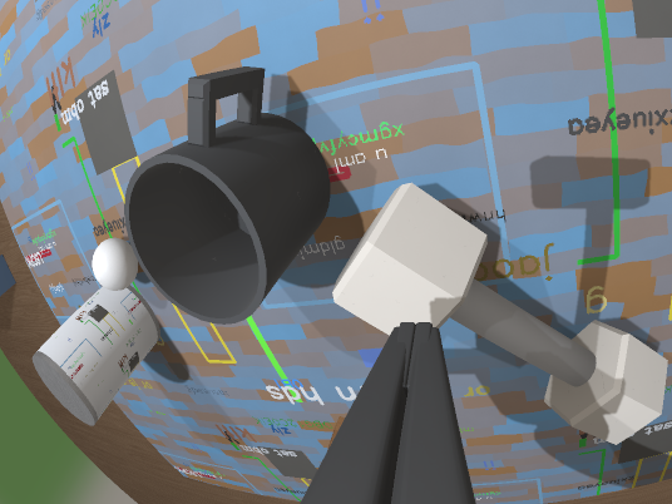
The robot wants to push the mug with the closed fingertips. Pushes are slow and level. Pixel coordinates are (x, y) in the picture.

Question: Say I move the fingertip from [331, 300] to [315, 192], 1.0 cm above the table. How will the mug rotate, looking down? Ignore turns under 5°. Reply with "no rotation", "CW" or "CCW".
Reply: CCW
